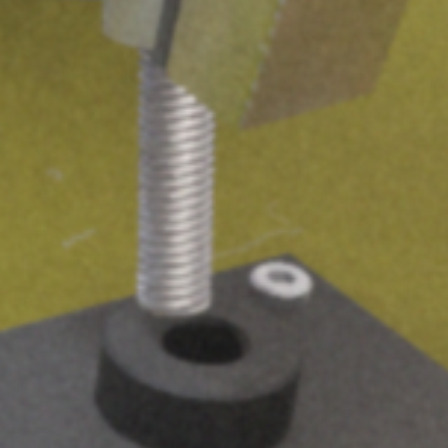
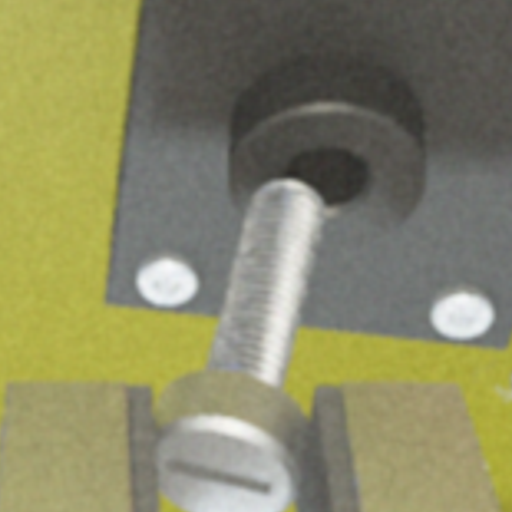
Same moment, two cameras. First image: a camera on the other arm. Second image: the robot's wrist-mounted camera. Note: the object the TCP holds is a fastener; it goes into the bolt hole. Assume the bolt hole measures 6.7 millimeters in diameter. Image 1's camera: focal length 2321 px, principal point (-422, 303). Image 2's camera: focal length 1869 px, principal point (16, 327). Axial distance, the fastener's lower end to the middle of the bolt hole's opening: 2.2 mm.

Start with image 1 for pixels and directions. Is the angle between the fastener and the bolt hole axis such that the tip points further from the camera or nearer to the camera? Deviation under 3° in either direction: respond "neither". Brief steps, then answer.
Tip at (173, 302)
10 mm back along its center line: (175, 190)
If it were straight, that would be at (189, 197)
The difference has a component of 7.4 px further from the camera
At about 6.1 px/mm, that's 7.4 / 6.1 = 1.2 mm
Its tail end leans asin(1.2 / 10) = 7° that way, so its tip points nearer to the camera
Final answer: Nearer
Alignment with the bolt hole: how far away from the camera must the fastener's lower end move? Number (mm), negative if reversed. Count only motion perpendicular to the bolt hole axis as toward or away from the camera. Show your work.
Image 1: tip at (173, 302), bolt hole at (202, 339)
Image 2: tip at (288, 206), bolt hole at (326, 182)
Let g be the gap along the axis, d the offset away from image 1's camera, and s the offset to the right in image 1
s ≈ -2.7 mm
In image 1 it looks 2.7 mm out along the axis: 0.84 g + 0.54 d = 2.7
In image 2 it looks 1.9 mm out along the axis: 0.68 g - 0.57 d - 0.46 s = 1.9
Solving: g = 2.2 mm, d = 1.5 mm
Final answer: -1.5
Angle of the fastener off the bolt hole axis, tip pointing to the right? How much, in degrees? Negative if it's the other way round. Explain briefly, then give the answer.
Tip at (173, 302)
10 mm back along its center line: (175, 190)
If it were straight, that would be at (189, 197)
The difference has a component of 14.6 px to the left
At about 12.82 px/mm, that's 14.6 / 12.82 = 1.1 mm
Its tail end leans asin(1.1 / 10) = 6° that way, so its tip points to the right
Final answer: +6
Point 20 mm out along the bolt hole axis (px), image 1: (235, 124)
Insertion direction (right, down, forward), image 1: [0.02, 0.84, 0.54]
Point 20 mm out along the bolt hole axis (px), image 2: (328, 364)
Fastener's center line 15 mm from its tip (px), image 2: (254, 337)
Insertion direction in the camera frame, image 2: [0.10, -0.73, 0.68]
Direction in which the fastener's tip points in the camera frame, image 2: [0.27, -0.71, 0.65]
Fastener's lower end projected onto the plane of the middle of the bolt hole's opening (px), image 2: (288, 188)
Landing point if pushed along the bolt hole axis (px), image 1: (170, 325)
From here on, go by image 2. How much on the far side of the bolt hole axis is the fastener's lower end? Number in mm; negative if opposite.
+0.6
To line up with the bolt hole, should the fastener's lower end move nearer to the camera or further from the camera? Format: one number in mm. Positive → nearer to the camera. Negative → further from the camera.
+0.6
